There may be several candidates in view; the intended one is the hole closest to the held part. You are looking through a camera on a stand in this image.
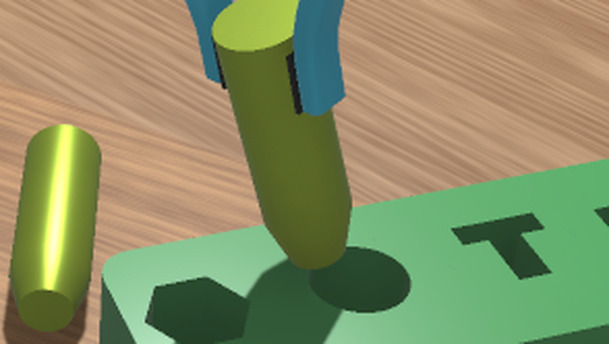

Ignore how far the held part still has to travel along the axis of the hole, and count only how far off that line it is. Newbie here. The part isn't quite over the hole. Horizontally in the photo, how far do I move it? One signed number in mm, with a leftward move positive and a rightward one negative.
-14.5 mm

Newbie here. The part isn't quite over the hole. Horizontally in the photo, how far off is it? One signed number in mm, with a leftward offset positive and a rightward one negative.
+14.5 mm

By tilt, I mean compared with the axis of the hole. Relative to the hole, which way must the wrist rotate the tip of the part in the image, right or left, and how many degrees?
Left, 17 degrees

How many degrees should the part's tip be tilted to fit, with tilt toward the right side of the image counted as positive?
-17°

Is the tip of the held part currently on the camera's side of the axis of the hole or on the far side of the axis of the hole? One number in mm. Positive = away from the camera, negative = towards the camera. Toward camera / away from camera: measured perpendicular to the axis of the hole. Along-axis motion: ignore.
5.1

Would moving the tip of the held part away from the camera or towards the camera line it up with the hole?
towards

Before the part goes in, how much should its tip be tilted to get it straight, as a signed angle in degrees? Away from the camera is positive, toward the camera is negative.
-5°

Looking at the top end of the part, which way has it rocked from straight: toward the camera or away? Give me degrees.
Toward the camera, 5°

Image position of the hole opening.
(359, 279)

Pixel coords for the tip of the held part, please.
(317, 249)

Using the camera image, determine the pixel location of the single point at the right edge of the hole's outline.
(411, 286)

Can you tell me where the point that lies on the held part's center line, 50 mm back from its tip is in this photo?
(286, 124)

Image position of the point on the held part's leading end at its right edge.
(346, 247)

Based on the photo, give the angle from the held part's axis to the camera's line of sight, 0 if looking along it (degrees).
49°

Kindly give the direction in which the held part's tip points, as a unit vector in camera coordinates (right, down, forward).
[0.29, 0.66, 0.70]

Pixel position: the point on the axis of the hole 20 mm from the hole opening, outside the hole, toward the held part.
(368, 228)

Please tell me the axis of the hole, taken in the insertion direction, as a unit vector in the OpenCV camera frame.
[-0.01, 0.70, 0.71]

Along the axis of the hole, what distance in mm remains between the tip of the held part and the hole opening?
5.3 mm

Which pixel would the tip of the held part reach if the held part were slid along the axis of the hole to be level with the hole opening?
(315, 262)
